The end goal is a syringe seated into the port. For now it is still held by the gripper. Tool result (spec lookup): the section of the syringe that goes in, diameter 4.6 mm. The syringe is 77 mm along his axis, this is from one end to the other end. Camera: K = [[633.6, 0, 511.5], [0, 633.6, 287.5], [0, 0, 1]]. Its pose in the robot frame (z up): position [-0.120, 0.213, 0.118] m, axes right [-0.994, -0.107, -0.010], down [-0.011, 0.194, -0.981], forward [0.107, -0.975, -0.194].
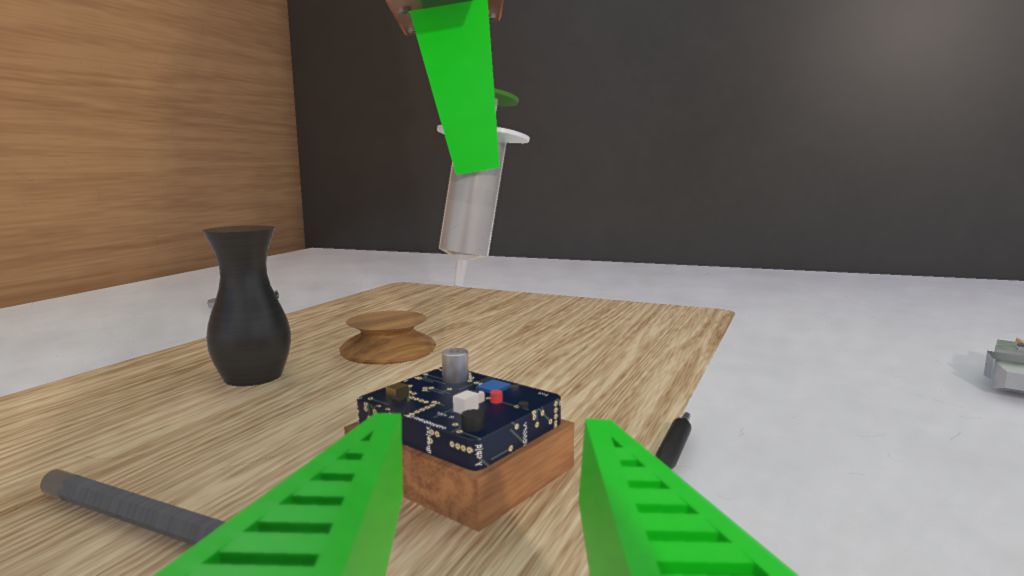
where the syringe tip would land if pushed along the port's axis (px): (459, 350)
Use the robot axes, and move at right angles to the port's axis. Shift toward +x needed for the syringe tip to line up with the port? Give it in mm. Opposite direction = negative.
1.9
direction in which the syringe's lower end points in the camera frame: [-0.16, 0.98, 0.07]
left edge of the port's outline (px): (448, 351)
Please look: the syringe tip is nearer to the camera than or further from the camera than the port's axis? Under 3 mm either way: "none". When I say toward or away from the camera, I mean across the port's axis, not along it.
none
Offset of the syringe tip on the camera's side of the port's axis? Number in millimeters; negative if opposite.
-0.6
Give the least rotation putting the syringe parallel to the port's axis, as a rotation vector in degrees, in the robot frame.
[-8, 9, 0]
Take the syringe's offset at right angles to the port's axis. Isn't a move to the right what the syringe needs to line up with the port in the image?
No
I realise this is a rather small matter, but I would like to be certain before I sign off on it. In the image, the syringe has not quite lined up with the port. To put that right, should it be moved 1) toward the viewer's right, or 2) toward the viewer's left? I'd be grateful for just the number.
2
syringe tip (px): (458, 286)
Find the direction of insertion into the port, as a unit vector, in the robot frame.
[0.00, 0.00, -1.00]
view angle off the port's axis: 73 degrees
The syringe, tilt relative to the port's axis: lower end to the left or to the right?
left
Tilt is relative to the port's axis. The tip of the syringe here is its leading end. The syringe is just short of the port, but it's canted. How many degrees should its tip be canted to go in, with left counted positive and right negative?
-11°
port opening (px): (454, 351)
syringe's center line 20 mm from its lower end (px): (465, 237)
